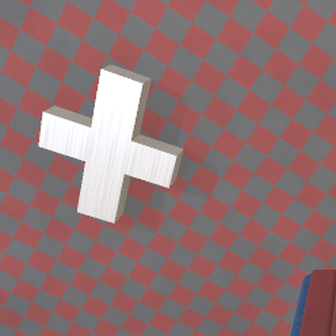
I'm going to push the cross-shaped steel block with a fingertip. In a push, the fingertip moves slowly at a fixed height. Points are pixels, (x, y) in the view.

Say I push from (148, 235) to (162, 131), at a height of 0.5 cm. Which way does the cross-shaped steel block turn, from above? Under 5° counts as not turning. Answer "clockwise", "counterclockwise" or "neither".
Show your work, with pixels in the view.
In the view, it goes mostly up.
The center of mass is at (112, 147).
The push's line passes right of the center of mass.
Pushing up, right of the center of mass, turns it counterclockwise.
Answer: counterclockwise
